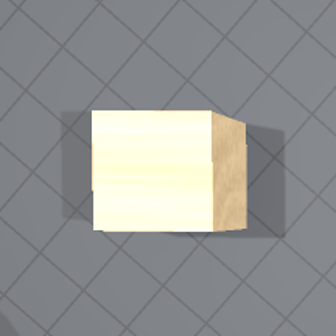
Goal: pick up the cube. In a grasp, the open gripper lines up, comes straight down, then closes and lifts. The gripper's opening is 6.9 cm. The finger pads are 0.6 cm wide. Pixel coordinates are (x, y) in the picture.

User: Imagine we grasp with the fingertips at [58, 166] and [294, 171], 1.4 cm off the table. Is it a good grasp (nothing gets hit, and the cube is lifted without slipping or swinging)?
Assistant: Yes
